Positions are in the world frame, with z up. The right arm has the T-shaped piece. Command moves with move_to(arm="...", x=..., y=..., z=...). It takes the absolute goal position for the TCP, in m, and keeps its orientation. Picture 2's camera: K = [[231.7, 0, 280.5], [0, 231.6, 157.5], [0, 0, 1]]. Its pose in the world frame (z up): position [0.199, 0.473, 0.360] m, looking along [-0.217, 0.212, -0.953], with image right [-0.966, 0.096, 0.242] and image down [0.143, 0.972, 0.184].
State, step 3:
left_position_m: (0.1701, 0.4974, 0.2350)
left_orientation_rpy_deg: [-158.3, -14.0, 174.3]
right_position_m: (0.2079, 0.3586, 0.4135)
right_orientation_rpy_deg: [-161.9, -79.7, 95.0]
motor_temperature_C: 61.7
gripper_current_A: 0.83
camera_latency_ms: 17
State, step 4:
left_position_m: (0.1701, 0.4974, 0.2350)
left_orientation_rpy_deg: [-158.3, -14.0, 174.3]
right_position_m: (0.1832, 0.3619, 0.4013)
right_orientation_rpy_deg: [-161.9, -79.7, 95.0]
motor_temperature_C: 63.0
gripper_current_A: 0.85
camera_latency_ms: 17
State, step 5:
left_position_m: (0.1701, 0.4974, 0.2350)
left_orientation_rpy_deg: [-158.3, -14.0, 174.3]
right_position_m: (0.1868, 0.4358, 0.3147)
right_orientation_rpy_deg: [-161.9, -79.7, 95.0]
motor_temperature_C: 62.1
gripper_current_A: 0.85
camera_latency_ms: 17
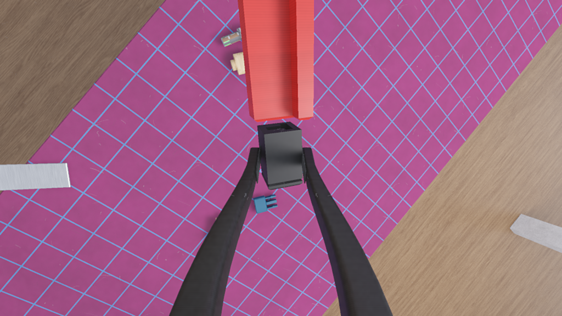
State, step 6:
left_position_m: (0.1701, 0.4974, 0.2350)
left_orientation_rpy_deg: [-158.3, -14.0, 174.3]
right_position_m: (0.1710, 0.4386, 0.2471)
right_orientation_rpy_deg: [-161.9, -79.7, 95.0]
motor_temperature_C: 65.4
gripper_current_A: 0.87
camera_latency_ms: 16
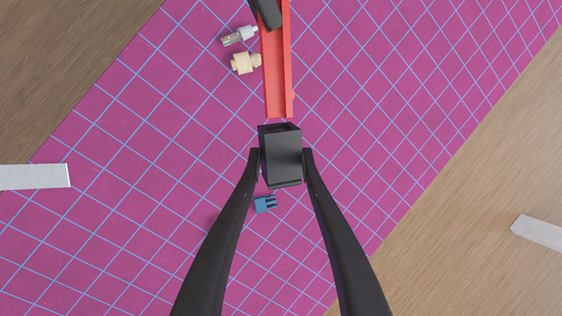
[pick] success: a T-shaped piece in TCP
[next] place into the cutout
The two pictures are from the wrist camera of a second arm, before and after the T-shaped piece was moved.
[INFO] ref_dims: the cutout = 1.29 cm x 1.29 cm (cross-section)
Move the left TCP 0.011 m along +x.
move_to(arm="left", x=0.1811, y=0.4974, z=0.2350)
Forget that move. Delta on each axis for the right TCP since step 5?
(-0.0158, 0.0028, -0.0676)
